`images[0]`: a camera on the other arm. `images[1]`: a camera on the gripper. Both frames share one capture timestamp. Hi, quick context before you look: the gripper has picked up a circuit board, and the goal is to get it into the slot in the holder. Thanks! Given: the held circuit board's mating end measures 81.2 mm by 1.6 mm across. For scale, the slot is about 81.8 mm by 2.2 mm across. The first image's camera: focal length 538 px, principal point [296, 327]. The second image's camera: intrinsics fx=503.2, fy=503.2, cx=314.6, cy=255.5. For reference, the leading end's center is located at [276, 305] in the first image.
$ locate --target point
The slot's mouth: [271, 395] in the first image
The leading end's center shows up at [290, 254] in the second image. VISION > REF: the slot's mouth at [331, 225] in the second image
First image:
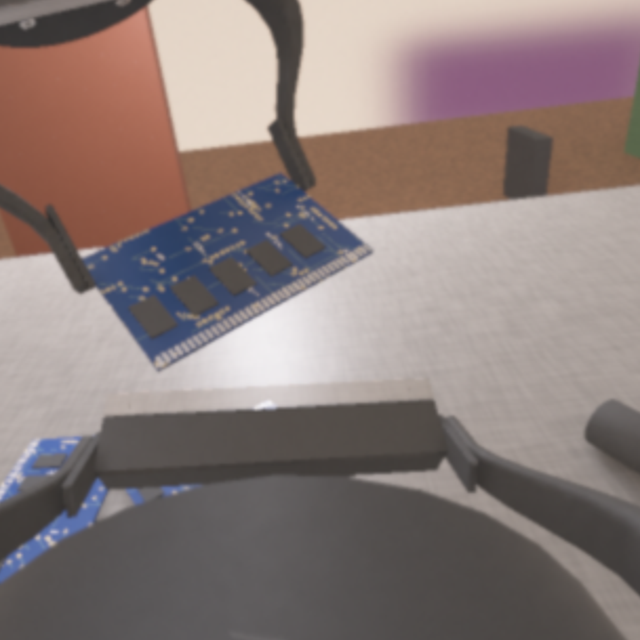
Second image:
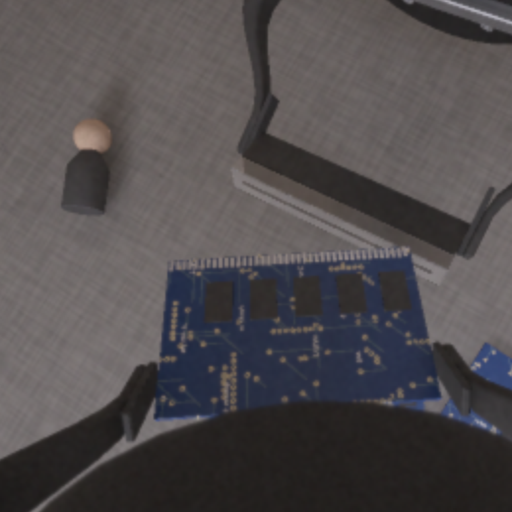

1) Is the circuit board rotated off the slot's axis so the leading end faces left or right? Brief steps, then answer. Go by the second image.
Leading end at [290, 254]
30 mm back along its center line: [295, 336]
If it were straight, that would be at [240, 324]
The difference has a component of 51.6 px right
At about 3.24 px/mm, that's 51.6 / 3.24 = 15.9 mm
Its tail end leans asin(15.9 / 30) = 32° that way, so its leading end points left
Final answer: Left

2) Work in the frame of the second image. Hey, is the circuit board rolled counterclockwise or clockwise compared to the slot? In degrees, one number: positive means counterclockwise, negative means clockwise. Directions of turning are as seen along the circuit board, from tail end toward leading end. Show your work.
Across its leading end, its midline runs from [174, 261] to [403, 247]
Matched to the slot, that would run from [174, 259] to [403, 249]
So it's rolled about 2° counterclockwise
Final answer: +2

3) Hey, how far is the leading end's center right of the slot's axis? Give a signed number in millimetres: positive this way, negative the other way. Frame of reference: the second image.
-6.0

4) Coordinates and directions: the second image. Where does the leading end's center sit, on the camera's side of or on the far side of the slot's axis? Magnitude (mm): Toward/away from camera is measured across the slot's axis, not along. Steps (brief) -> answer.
The second image: leading end at [290, 254], slot at [331, 225]
The first image: leading end at [276, 305], slot at [271, 395]
Let g be the gap along the axis, d the offset away from the second image's camera, and s the offset to the right in the second image
s ≈ -6.0 mm
In the second image it looks 16.1 mm out along the axis: 0.84 g + 0.54 d + 0.01 s = 16.1
In the first image it looks 27.1 mm out along the axis: 0.86 g - 0.49 d - 0.15 s = 27.1
Solving: g = 25.2 mm, d = -9.3 mm
Final answer: Camera's side, 9.3 mm
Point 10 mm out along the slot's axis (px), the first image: [269, 366]
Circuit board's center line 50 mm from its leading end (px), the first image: [191, 217]
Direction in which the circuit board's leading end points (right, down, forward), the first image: [0.61, 0.64, -0.47]
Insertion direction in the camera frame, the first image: [0.07, 0.79, -0.61]
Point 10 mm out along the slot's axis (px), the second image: [318, 243]
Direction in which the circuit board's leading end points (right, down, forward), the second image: [-0.08, -0.84, 0.54]
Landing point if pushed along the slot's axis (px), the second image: [326, 204]
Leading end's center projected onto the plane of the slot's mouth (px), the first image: [280, 374]
